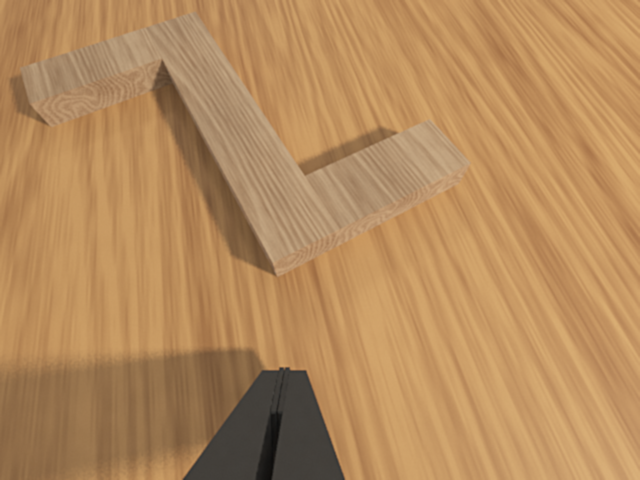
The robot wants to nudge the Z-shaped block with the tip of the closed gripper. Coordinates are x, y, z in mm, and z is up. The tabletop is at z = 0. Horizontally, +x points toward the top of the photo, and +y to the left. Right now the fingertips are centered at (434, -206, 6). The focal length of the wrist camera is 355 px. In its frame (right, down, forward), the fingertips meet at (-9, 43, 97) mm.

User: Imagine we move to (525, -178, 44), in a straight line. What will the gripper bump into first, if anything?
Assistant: Nothing

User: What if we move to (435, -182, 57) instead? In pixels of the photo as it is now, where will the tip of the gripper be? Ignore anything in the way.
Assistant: (97, 367)

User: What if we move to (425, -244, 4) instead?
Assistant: (429, 431)
